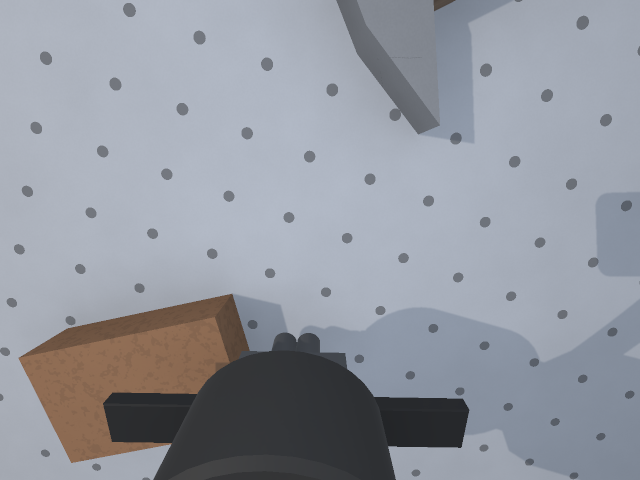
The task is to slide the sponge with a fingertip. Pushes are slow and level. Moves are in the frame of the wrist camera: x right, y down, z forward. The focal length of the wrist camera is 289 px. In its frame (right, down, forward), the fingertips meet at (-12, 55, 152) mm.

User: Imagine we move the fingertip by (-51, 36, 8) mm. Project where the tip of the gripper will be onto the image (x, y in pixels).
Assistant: (205, 403)

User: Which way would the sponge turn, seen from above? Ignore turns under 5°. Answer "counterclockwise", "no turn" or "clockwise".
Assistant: clockwise
